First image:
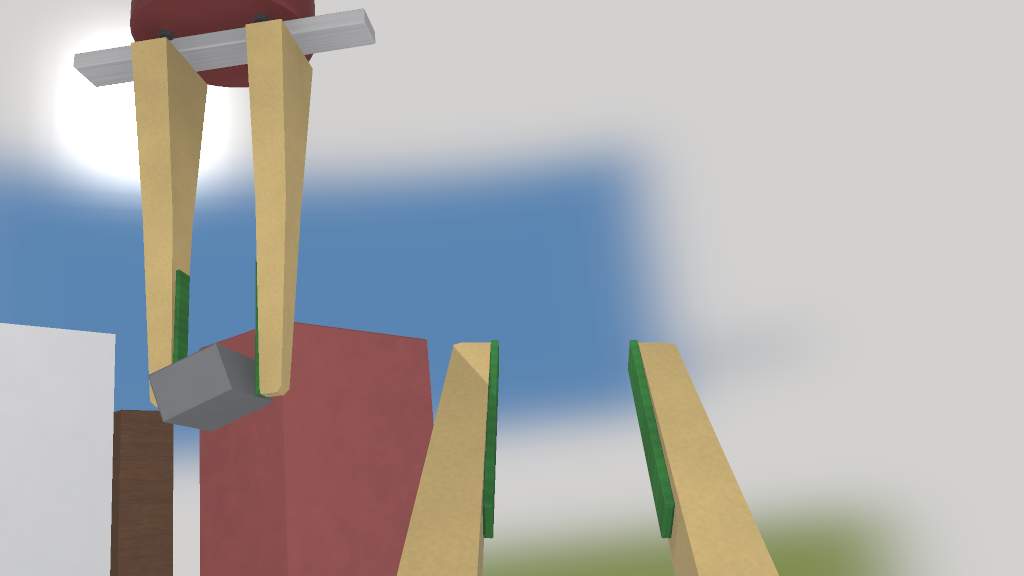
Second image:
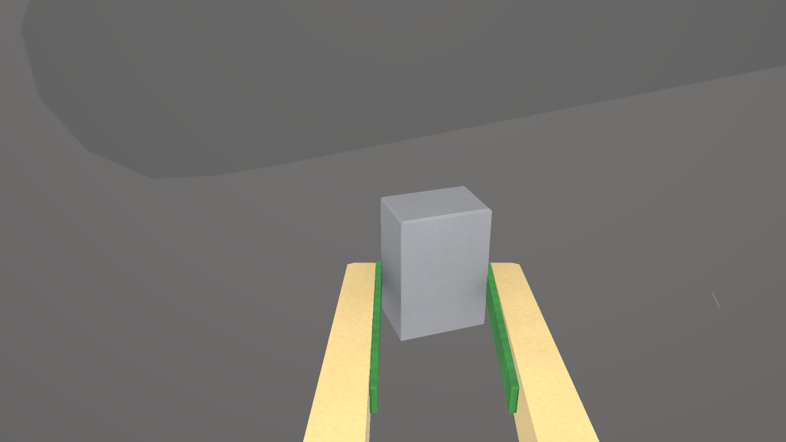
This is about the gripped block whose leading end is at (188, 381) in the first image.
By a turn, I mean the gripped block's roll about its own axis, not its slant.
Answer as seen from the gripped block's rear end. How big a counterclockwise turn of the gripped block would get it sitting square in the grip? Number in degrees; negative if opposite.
19
